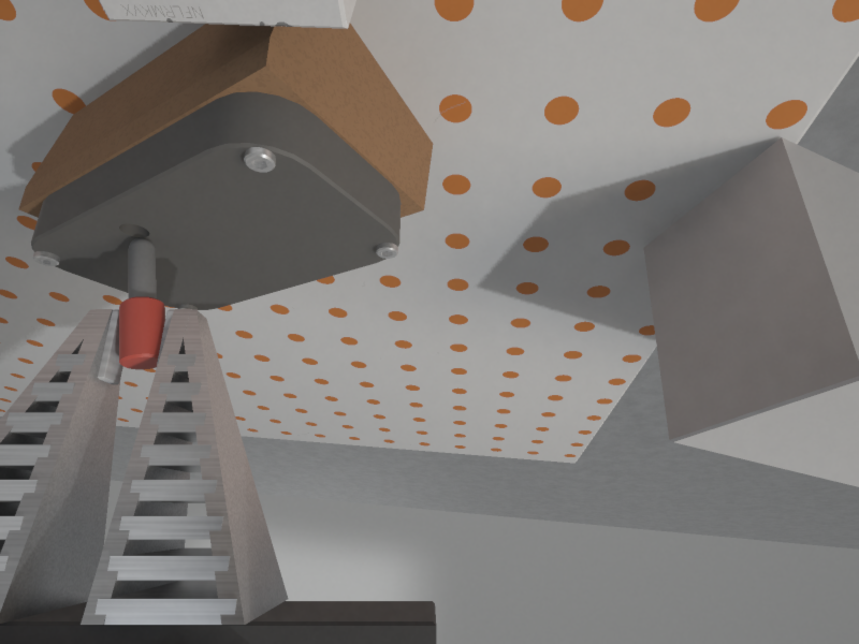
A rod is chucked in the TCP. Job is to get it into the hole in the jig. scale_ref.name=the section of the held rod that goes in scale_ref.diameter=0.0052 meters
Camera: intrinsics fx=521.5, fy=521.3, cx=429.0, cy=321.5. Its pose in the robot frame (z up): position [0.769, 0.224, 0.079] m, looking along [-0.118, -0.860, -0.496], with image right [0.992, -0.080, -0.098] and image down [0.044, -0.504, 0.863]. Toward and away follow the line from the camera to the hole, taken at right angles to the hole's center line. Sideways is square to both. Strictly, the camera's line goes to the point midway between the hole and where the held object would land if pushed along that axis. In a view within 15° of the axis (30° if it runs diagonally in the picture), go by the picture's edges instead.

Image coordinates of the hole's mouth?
[134, 230]
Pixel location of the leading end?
[141, 239]
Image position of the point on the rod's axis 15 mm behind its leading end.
[142, 300]
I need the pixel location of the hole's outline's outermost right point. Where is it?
[149, 234]
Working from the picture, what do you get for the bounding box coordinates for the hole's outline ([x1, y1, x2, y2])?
[119, 223, 149, 237]
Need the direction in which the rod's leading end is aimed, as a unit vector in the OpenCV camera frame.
[-0.20, -0.91, 0.35]
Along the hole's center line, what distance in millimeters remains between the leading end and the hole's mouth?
0.3 mm
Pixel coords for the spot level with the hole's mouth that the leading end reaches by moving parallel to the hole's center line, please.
[142, 238]
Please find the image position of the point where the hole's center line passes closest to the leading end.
[134, 231]
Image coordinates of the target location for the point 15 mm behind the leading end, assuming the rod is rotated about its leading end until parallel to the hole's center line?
[128, 302]
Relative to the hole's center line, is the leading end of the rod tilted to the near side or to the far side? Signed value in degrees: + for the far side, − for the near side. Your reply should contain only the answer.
6.8
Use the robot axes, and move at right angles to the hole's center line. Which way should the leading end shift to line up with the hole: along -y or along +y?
+y
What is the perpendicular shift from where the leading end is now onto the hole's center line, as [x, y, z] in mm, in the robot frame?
[0.5, 3.4, 0.6]
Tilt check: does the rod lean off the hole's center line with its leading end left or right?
left
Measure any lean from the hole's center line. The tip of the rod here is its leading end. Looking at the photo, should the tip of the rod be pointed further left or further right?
It should be pointed further right.
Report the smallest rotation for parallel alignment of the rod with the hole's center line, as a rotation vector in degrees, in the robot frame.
[-1, -12, -2]
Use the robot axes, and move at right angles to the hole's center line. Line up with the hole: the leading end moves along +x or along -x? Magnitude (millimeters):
+x, 0.5 mm
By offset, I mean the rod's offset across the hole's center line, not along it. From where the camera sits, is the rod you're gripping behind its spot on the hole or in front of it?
Behind
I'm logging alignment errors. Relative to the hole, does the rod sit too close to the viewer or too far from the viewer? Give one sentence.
It sits too far from the viewer.
